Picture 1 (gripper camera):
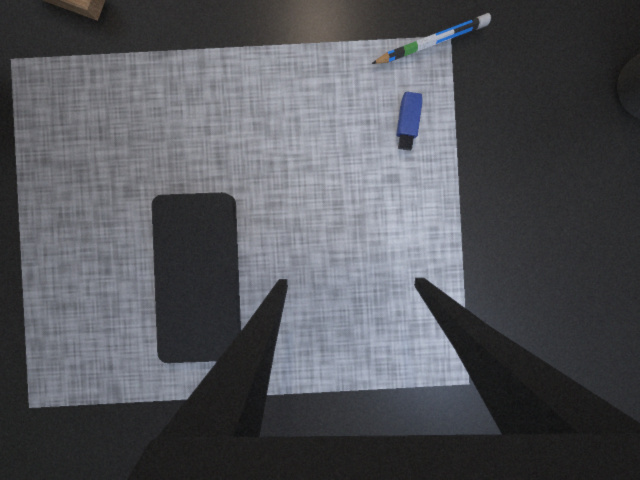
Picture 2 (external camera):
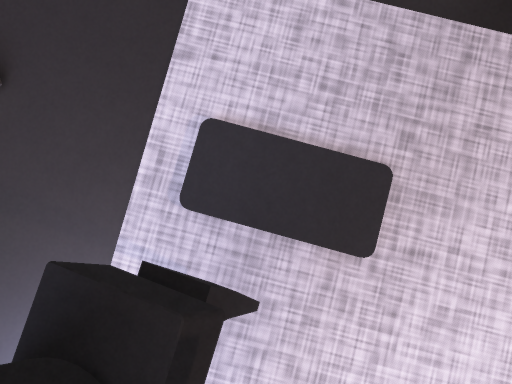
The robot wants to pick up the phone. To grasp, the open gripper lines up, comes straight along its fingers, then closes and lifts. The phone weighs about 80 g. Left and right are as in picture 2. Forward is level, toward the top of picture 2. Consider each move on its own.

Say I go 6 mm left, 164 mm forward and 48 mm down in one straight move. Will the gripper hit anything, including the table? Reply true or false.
true

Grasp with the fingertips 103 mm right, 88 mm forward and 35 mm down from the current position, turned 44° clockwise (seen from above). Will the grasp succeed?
No.

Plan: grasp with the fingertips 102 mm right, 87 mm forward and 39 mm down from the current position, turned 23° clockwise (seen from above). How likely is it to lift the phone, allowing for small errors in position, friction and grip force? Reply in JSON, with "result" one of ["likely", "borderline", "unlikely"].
{"result": "unlikely"}
